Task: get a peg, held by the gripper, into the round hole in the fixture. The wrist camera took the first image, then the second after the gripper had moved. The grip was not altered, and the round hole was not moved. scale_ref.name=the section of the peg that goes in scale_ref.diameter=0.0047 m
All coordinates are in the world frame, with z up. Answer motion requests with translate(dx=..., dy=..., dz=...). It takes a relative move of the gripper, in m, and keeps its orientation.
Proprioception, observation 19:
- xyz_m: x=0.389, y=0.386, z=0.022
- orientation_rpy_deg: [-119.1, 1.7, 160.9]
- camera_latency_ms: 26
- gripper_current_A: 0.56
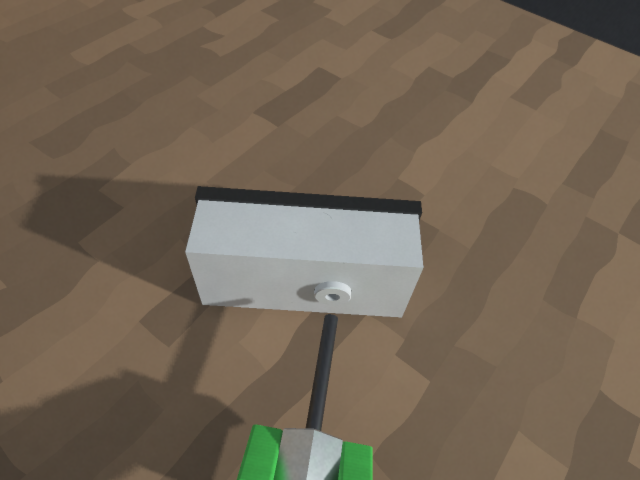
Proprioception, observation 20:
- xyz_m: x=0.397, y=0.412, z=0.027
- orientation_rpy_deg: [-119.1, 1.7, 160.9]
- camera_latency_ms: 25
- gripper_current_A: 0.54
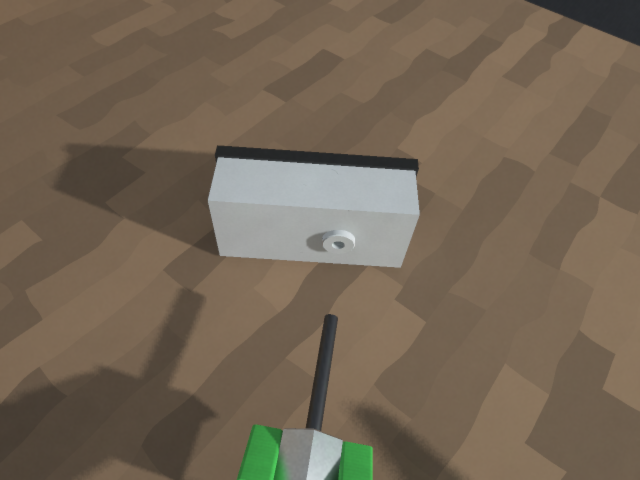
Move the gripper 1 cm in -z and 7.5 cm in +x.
translate(dx=0.075, dy=0.000, dz=-0.010)

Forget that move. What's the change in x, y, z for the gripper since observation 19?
x=0.008, y=0.026, z=0.005
